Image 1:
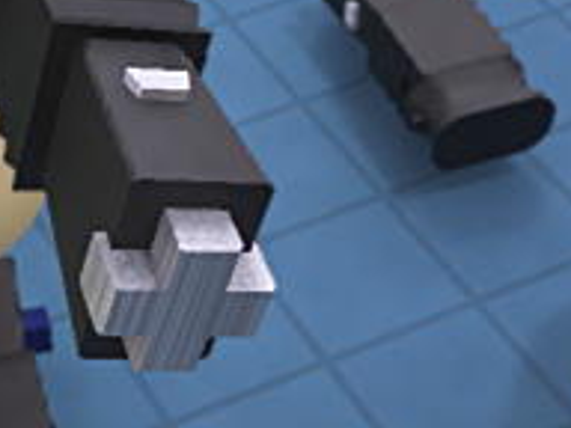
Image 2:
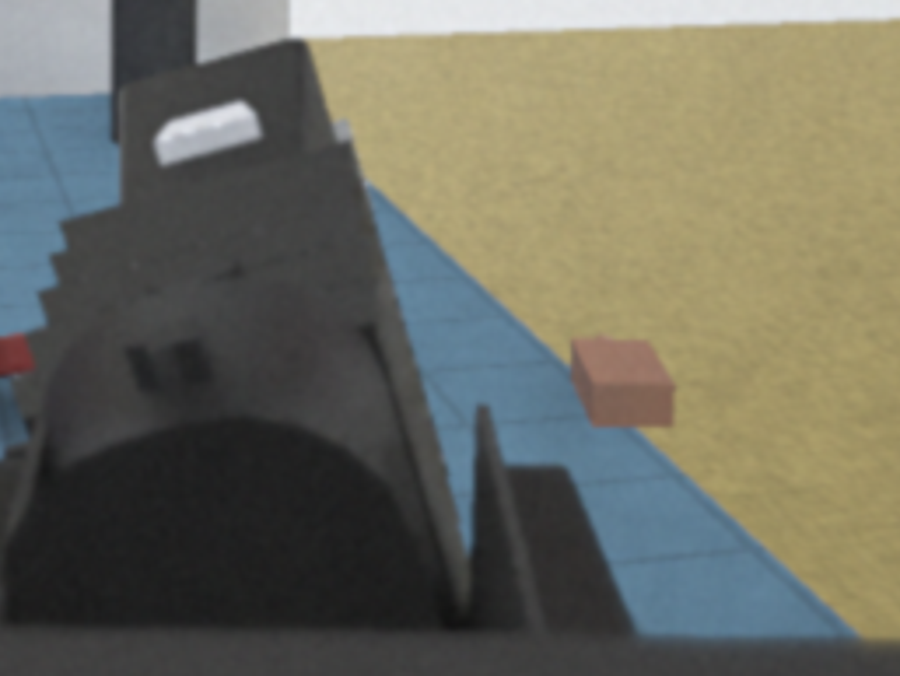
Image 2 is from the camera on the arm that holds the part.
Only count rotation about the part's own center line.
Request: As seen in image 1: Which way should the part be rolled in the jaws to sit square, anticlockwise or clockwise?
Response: anticlockwise

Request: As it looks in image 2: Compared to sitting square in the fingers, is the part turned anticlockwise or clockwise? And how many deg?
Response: anticlockwise, 16.7 degrees
